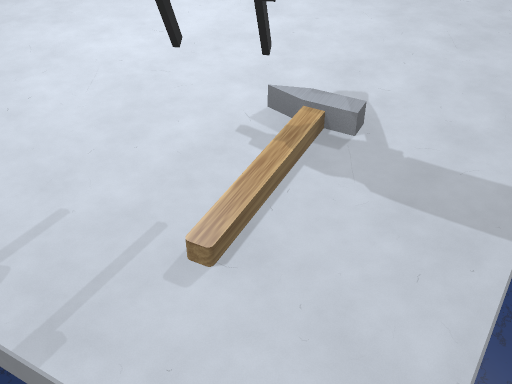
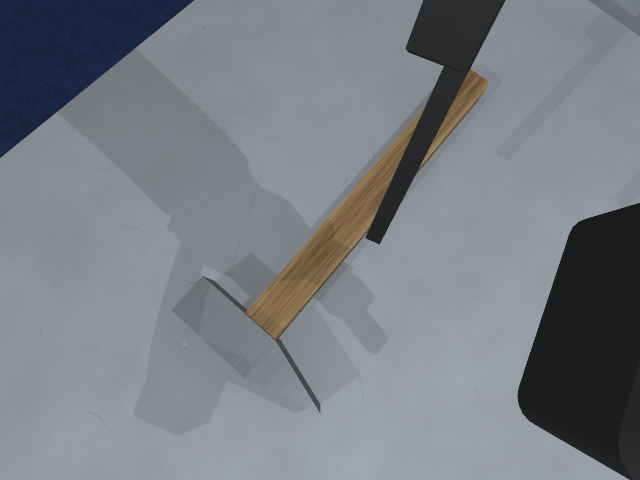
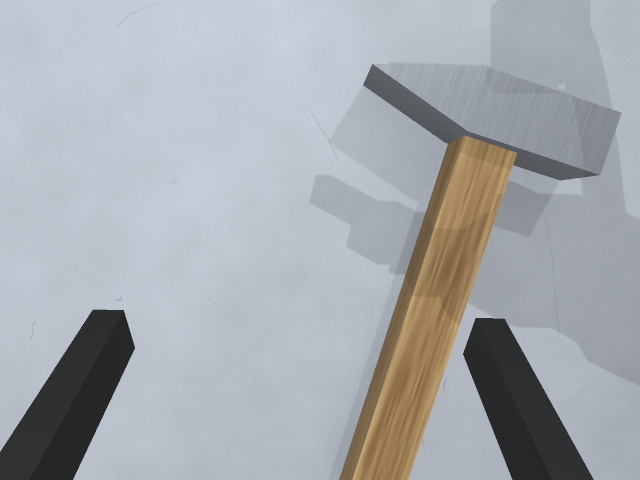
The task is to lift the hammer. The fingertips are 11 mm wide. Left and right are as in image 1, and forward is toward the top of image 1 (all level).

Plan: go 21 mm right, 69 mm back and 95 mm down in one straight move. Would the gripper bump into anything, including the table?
No
